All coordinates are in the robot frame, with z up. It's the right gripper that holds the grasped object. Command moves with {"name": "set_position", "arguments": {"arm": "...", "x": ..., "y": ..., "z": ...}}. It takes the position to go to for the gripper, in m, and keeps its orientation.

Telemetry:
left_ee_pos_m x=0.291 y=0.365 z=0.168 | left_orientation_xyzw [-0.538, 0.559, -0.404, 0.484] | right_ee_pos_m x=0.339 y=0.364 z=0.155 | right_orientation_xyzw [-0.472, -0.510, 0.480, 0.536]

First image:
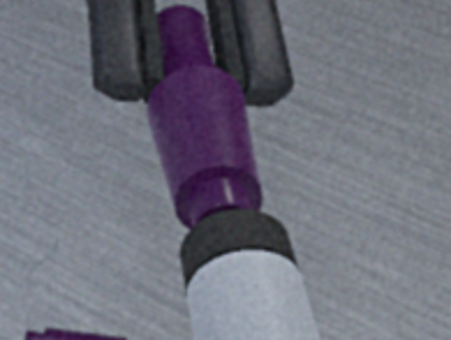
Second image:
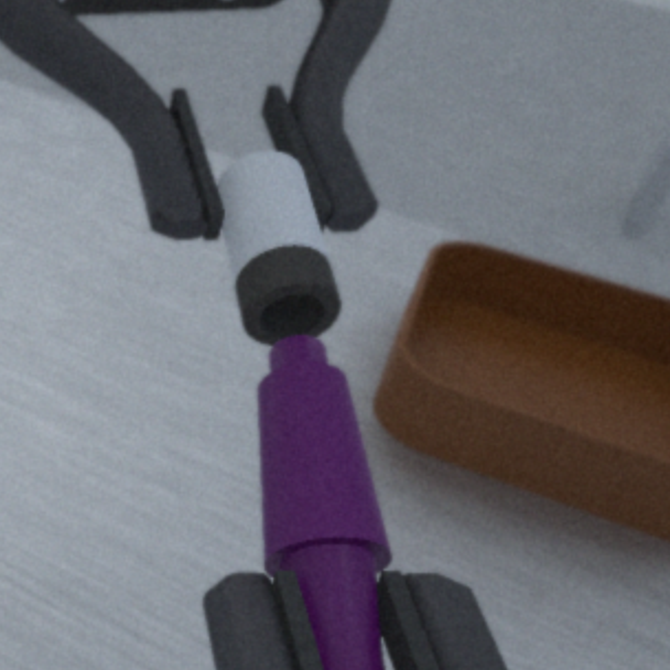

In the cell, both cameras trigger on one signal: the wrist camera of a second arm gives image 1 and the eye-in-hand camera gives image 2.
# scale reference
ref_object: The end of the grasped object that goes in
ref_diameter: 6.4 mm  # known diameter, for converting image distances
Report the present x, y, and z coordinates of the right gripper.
x=0.339 y=0.364 z=0.155

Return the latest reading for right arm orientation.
[-0.472, -0.510, 0.480, 0.536]

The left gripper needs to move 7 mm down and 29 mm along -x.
{"name": "set_position", "arguments": {"arm": "left", "x": 0.262, "y": 0.365, "z": 0.161}}
